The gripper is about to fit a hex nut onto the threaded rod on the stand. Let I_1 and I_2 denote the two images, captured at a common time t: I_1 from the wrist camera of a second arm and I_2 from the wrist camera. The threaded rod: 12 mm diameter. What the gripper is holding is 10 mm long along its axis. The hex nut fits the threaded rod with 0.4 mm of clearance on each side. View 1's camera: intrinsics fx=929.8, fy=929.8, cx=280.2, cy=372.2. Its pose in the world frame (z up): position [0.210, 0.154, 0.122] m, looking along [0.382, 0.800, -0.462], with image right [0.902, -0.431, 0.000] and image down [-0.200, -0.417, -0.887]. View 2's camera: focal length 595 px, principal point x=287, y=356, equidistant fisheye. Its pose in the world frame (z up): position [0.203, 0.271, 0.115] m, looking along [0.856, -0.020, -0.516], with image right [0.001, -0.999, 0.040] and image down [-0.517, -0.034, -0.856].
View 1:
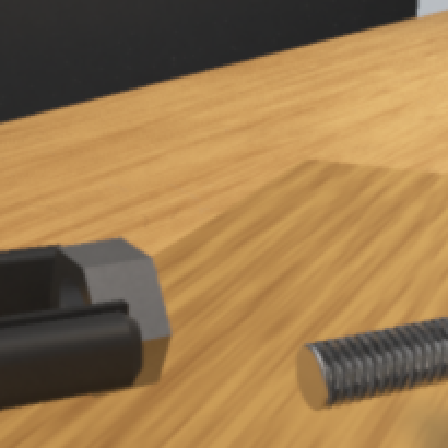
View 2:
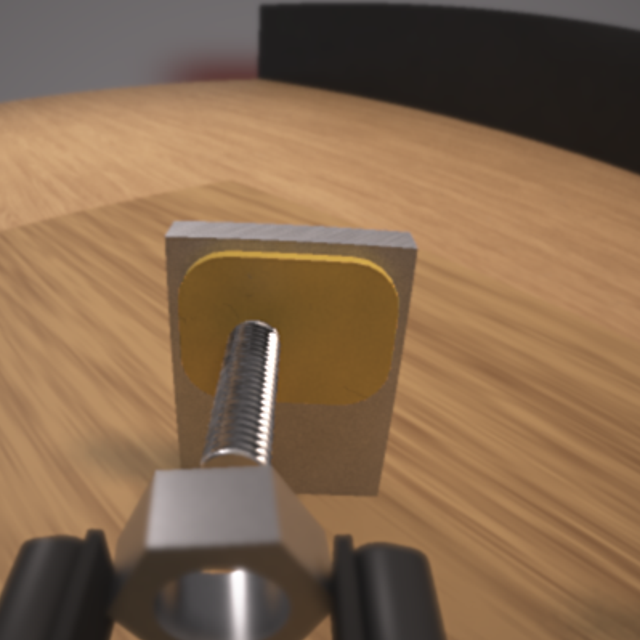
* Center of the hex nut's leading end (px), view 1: x=141, y=309
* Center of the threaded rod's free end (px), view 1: x=309, y=378
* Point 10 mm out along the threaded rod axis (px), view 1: x=254, y=389
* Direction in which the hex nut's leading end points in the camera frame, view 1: [0.86, -0.21, 0.47]
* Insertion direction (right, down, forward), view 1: [0.91, -0.19, 0.36]
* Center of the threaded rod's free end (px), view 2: x=233, y=479
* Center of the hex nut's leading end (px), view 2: x=220, y=535
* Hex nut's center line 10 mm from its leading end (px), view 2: x=221, y=610
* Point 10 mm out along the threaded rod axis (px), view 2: x=227, y=524
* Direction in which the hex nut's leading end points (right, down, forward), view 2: [-0.09, -0.49, 0.87]
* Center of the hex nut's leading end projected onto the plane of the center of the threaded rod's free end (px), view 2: x=243, y=386
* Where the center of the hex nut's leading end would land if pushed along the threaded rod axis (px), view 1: x=315, y=280
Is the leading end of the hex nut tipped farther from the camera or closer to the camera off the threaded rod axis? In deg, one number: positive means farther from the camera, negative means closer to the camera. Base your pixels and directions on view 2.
3
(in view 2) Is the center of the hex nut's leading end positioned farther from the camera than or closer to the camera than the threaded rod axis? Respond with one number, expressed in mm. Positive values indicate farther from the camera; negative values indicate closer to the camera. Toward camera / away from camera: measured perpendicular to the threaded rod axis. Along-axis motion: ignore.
-18.4
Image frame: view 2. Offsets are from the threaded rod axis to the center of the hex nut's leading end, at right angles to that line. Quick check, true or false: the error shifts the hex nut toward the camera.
True
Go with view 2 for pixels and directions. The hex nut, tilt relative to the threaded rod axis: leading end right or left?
Left
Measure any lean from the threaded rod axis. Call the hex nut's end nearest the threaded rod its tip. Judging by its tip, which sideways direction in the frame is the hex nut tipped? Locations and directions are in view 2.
Left
